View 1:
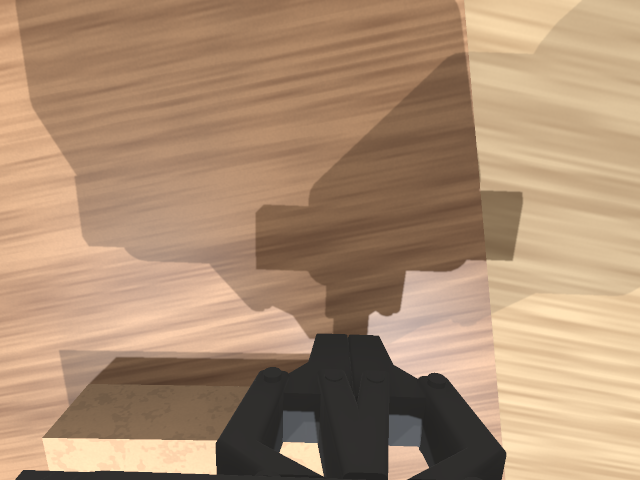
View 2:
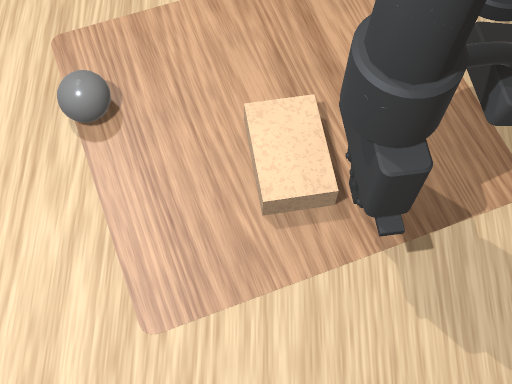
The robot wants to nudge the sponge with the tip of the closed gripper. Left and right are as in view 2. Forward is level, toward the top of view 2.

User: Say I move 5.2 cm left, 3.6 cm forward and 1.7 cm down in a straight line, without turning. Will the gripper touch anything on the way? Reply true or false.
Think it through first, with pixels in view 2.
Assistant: Path of the gripper's tip: (359, 192) to (292, 163)
Height above the table: 1.1 cm to -0.6 cm
After 1.6 cm, a finger hits the sponge at (338, 190).
Answer: true
